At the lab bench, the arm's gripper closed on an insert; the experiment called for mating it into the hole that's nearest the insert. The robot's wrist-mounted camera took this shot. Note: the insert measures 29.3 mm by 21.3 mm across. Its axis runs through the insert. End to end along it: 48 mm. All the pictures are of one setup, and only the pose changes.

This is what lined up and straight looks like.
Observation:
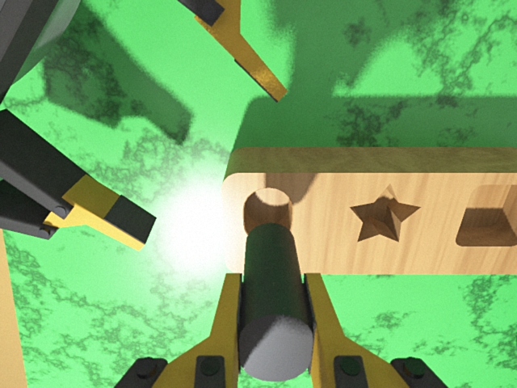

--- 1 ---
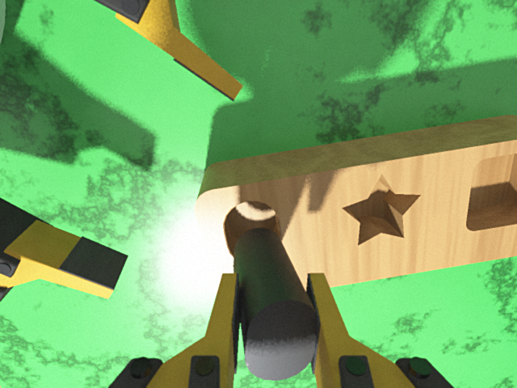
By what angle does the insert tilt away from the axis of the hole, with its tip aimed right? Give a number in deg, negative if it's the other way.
-5.0
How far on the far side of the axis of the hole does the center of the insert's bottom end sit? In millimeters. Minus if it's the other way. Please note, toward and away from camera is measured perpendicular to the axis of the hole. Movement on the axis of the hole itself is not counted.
6.1
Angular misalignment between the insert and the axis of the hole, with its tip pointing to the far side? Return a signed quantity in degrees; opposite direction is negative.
3.3
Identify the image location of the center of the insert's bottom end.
x=257, y=257

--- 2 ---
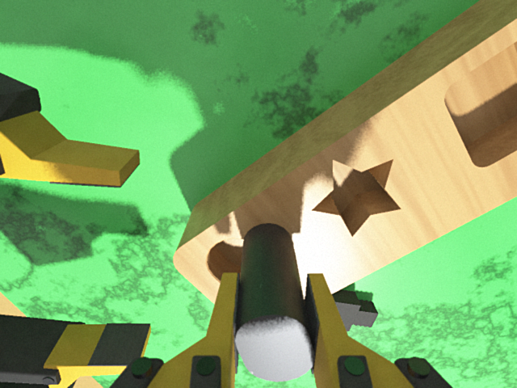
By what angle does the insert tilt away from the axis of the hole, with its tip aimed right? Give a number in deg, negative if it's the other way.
-0.2
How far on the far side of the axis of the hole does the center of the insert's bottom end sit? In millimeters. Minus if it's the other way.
-10.8
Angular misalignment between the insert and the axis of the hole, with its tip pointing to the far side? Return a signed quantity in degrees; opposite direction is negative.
0.1
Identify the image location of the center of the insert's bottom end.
x=270, y=251

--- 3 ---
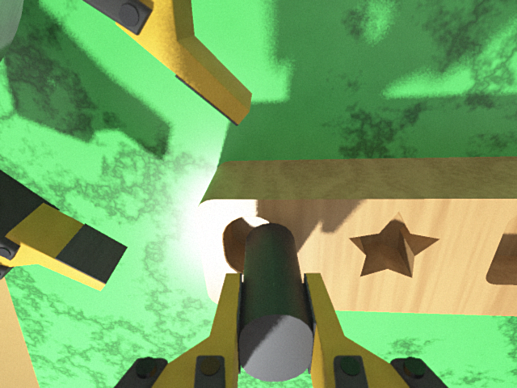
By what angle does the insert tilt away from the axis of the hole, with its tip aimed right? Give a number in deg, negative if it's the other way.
-4.5
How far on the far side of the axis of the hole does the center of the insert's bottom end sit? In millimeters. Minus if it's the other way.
-2.0
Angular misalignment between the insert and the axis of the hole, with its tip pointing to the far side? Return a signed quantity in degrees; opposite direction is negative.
3.2
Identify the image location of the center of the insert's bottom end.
x=270, y=251

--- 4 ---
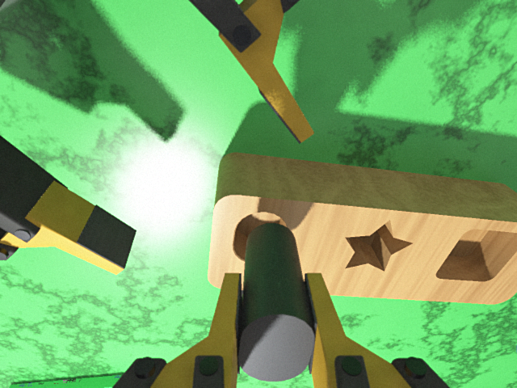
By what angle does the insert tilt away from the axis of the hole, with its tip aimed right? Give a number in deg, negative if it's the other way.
2.3
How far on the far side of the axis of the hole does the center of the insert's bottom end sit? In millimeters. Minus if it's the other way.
-6.8
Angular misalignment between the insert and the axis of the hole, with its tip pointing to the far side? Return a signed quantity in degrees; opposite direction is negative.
8.3
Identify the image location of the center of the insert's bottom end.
x=270, y=251

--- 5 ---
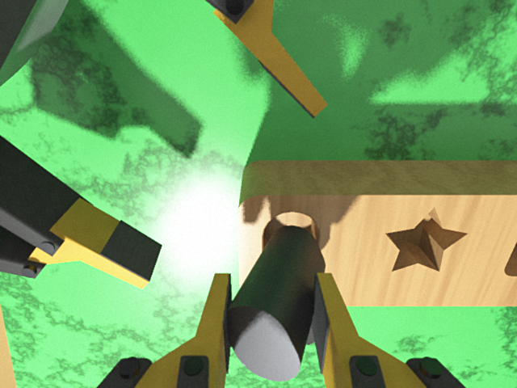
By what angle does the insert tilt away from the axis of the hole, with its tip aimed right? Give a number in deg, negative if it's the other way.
19.4
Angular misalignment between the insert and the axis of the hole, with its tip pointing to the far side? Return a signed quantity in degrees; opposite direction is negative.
5.9
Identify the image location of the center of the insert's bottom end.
x=297, y=254
